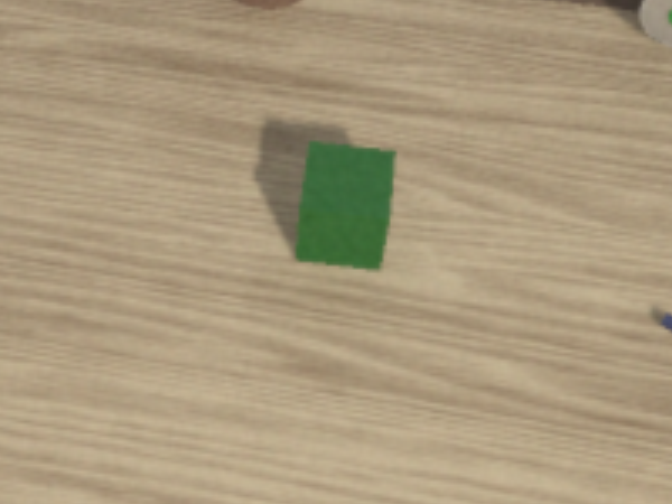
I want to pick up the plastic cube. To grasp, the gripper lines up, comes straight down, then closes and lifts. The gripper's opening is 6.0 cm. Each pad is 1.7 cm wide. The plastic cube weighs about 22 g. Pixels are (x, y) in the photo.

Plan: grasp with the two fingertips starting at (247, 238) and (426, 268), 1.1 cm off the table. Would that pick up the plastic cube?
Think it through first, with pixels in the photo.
Way in: clear.
The fingers overlap it by 1.8 cm from their tips.
Width at the pads: 2.8 cm
Once gripped, the pads press on it head-on.
Weight: about 22 g
Center of mass: (345, 206), 1.3 cm horizontally from the middle of where it's gripped
The pads can hold that.
Answer: Yes
